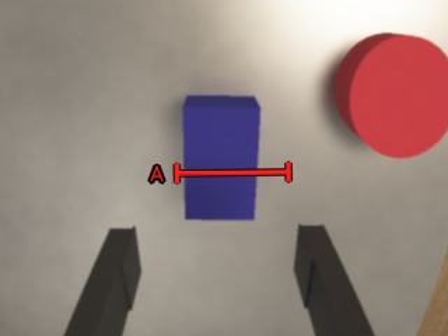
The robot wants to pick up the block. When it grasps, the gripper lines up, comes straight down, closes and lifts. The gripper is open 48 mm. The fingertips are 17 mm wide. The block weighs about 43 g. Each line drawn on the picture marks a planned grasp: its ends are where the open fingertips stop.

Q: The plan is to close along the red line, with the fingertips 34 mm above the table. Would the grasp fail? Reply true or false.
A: true
